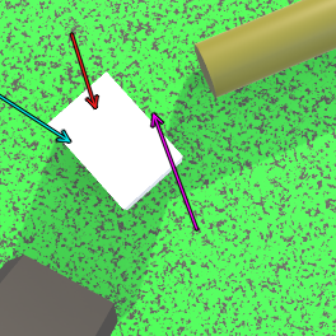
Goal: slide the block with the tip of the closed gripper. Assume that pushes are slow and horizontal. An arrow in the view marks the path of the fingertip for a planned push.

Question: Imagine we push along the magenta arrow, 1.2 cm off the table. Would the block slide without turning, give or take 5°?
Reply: No.
